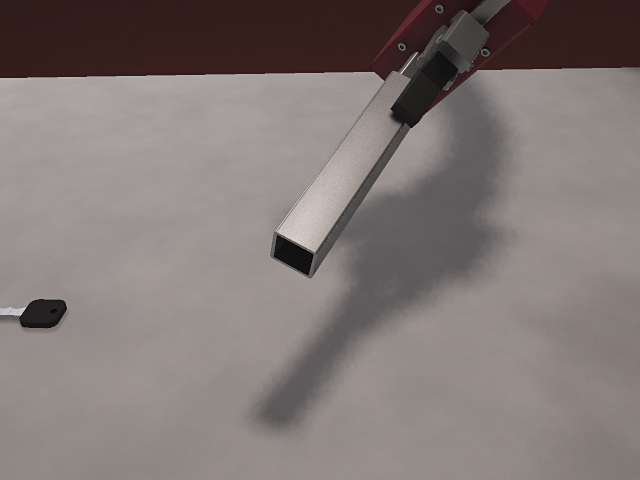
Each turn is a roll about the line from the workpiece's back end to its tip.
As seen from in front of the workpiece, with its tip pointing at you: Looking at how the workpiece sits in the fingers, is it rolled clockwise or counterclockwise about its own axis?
counterclockwise
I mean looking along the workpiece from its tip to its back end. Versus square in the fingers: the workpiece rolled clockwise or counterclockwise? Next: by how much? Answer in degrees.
22° counterclockwise
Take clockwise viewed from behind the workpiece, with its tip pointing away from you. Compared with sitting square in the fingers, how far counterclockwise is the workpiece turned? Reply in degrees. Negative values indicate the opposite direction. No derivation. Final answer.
-22
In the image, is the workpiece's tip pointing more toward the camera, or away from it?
toward
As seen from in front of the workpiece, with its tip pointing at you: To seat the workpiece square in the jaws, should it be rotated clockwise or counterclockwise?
clockwise
